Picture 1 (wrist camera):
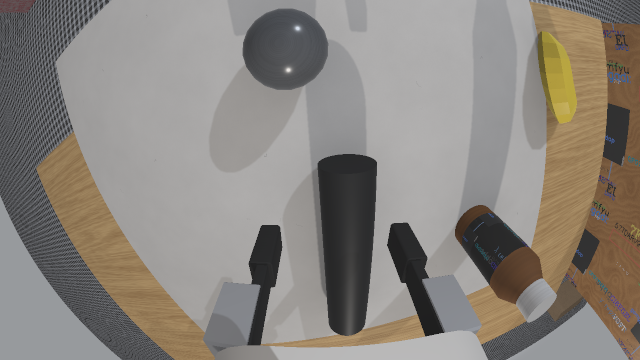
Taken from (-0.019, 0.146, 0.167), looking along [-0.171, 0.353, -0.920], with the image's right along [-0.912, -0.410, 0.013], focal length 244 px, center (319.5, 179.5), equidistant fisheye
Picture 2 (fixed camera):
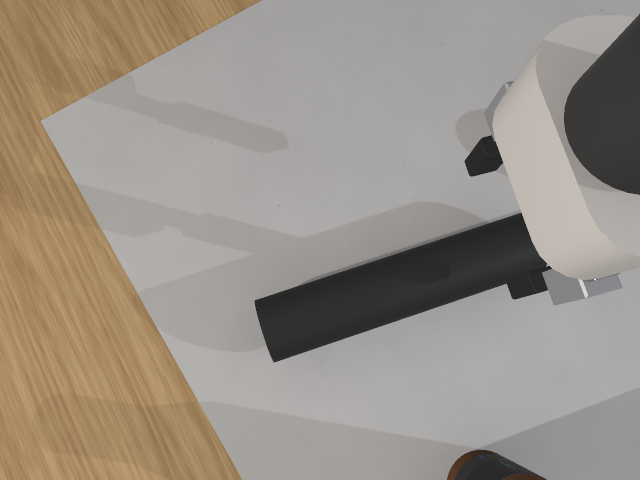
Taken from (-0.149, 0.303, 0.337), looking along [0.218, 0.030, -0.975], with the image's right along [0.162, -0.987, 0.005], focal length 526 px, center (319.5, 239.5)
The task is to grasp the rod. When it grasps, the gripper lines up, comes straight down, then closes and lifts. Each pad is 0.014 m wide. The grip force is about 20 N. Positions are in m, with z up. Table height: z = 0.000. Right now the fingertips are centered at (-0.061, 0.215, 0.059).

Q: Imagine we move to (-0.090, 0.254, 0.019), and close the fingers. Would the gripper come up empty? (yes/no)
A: no

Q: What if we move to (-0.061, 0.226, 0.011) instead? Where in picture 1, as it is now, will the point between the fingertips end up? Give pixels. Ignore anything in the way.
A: (324, 209)

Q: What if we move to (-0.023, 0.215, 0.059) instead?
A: (269, 212)

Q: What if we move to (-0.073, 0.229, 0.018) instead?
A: (338, 223)

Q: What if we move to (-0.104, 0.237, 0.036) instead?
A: (372, 257)

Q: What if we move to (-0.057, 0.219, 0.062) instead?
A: (325, 243)

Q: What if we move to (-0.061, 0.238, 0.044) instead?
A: (318, 249)

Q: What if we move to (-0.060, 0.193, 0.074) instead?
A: (356, 219)
